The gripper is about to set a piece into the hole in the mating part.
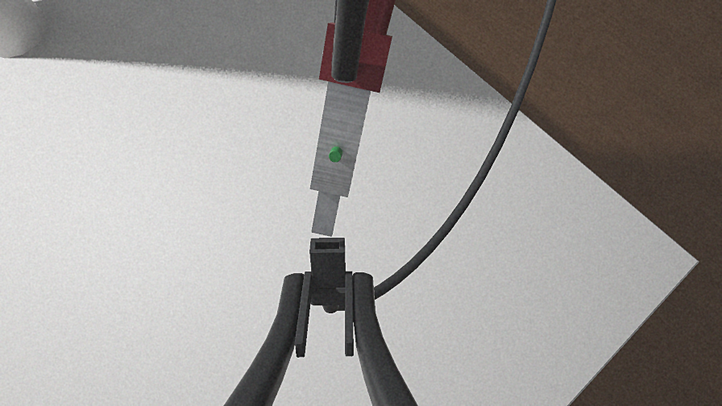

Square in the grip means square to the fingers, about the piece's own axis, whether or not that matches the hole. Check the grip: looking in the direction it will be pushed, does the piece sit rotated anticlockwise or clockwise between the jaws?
It sits rotated clockwise between the jaws.
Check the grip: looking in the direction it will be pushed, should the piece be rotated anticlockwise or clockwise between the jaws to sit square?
It should be rotated anticlockwise between the jaws.
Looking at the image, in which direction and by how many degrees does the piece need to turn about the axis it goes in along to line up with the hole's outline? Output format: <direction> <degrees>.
counterclockwise 7.0
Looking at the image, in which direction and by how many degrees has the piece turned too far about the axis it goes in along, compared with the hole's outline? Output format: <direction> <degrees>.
clockwise 7.0
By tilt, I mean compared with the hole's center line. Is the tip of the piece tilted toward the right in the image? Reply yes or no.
no
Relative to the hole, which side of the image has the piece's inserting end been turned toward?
Left
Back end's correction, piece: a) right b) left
b
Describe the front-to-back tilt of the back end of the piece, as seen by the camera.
Leaning away from the camera
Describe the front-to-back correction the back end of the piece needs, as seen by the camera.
Leaning toward the camera
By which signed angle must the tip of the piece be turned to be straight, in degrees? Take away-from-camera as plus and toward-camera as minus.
+11.9°
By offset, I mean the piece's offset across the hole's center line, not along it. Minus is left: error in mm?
-1.4 mm
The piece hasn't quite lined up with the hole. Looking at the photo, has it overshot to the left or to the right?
It has overshot to the left.
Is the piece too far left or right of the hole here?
left
